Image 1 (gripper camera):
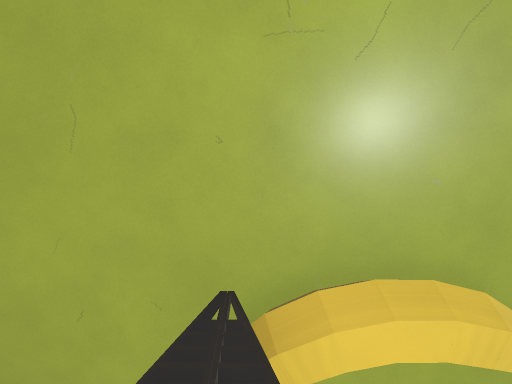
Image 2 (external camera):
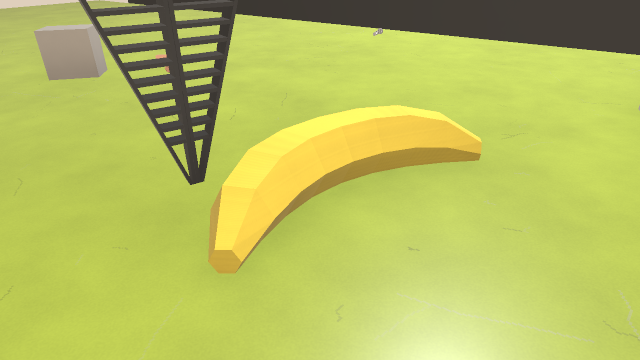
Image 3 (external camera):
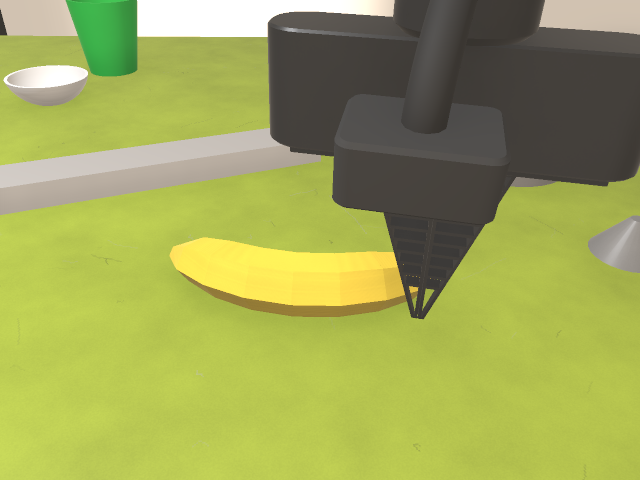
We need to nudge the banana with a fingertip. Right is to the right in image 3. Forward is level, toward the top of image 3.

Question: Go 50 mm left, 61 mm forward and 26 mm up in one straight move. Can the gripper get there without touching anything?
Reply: No
